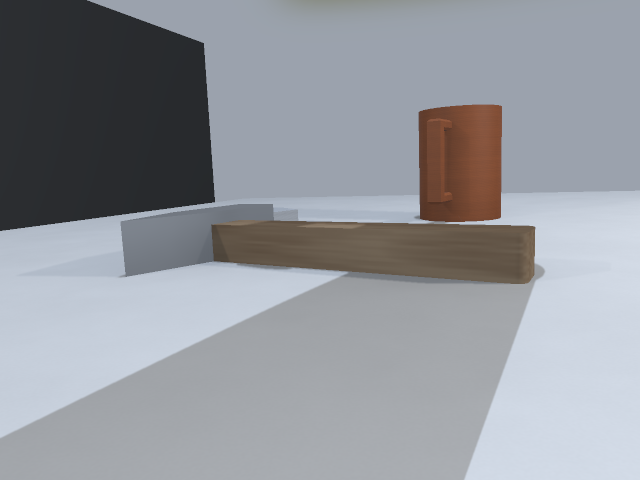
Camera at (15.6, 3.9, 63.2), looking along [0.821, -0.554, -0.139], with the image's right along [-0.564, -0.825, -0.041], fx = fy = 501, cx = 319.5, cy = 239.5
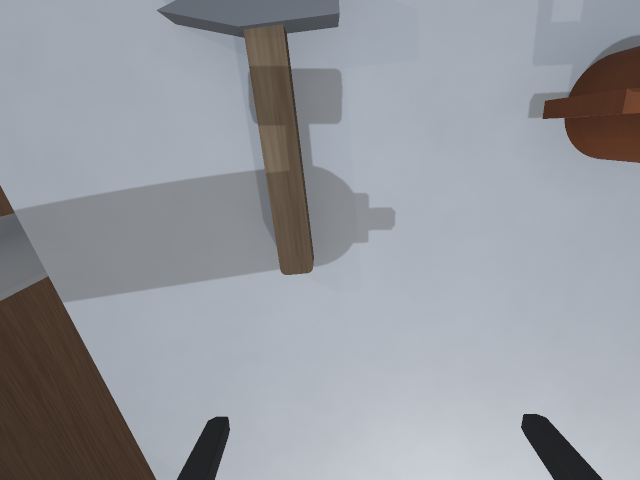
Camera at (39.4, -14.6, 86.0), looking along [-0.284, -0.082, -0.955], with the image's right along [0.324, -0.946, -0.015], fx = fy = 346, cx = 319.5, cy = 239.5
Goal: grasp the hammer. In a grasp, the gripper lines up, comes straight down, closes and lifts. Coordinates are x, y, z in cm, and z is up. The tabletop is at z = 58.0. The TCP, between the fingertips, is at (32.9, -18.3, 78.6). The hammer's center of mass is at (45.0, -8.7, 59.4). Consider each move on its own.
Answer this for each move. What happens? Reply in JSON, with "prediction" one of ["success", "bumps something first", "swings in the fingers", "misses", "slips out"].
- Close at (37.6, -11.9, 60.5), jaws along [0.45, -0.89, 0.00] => {"prediction": "misses"}
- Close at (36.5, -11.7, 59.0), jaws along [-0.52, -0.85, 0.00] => {"prediction": "swings in the fingers"}
